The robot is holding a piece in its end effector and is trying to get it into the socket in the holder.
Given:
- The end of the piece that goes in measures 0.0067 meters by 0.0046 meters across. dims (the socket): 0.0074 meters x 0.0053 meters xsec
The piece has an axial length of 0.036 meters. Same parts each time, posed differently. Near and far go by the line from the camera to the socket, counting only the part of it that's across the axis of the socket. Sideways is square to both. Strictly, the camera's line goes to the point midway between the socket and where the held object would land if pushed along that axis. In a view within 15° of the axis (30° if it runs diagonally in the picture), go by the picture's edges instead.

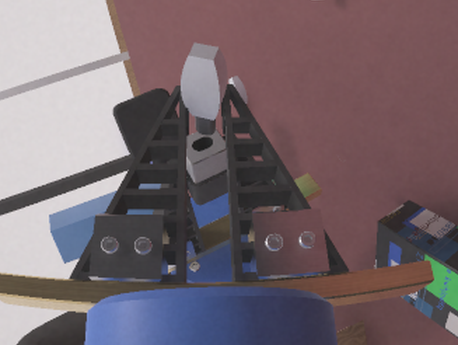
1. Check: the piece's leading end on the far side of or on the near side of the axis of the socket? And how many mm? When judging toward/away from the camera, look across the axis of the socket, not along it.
Far side, 0.6 mm

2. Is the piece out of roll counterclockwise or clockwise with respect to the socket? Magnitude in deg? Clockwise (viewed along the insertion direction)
Clockwise, 43°

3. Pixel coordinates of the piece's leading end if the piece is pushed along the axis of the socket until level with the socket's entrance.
[207, 141]

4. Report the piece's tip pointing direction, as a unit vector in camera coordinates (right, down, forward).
[0.03, 0.64, 0.77]

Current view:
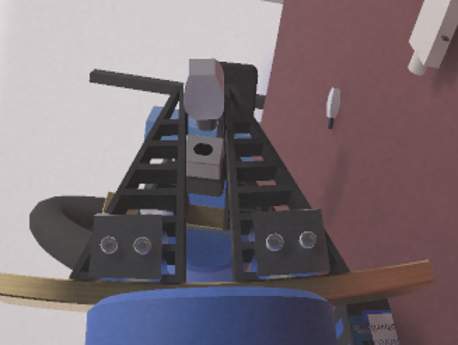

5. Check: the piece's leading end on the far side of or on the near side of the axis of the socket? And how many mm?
Near side, 3.5 mm

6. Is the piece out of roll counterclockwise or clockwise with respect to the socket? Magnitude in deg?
Counterclockwise, 8°

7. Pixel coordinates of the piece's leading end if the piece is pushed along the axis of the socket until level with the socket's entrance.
[207, 157]

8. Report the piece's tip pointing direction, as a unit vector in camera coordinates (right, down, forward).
[0.05, 0.50, 0.87]

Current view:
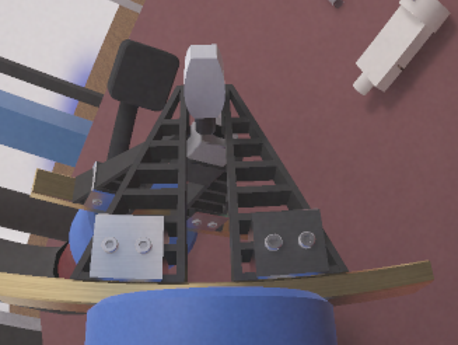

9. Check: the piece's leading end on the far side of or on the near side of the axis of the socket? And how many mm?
Near side, 5.4 mm

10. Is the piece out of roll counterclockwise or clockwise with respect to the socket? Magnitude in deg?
0°

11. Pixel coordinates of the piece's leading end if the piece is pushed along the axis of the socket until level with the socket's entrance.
[203, 132]

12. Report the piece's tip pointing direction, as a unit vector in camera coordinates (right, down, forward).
[0.03, 0.64, 0.77]

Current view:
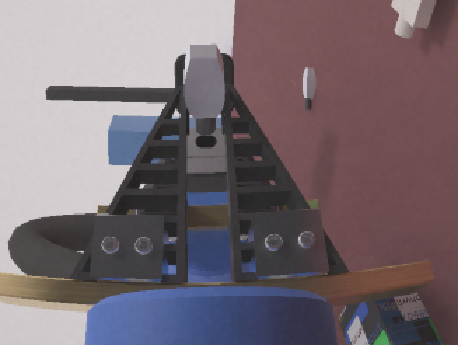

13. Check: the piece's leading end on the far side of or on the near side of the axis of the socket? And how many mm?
0.0 mm

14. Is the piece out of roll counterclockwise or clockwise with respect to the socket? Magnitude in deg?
0°

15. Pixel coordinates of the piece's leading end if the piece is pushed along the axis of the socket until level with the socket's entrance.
[206, 141]

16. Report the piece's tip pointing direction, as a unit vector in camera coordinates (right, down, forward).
[0.03, 0.64, 0.77]

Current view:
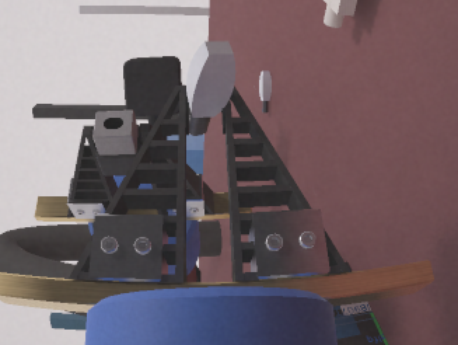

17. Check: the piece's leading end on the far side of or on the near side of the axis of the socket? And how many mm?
Near side, 16.0 mm

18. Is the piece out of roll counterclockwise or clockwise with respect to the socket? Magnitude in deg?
Counterclockwise, 10°

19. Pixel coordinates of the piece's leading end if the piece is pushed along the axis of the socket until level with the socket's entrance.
[197, 144]

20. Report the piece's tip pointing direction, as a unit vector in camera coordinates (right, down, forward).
[-0.17, 0.68, 0.72]

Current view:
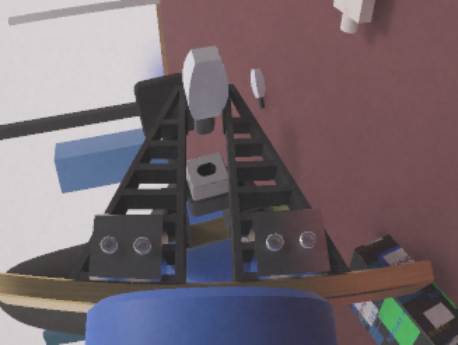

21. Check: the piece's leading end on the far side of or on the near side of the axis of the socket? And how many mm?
Far side, 1.8 mm

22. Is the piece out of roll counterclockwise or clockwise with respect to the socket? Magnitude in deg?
Clockwise, 3°

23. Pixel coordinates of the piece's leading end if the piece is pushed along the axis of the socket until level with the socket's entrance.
[205, 165]

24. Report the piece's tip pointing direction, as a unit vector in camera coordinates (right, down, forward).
[0.00, 0.62, 0.79]

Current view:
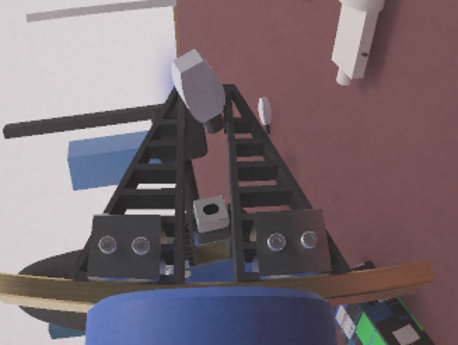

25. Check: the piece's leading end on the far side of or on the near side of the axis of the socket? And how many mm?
Far side, 0.6 mm

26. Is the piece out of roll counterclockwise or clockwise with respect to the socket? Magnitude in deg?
Counterclockwise, 14°

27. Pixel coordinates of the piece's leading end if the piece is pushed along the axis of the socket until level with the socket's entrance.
[215, 208]

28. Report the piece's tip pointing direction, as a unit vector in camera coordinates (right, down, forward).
[0.24, 0.55, 0.80]
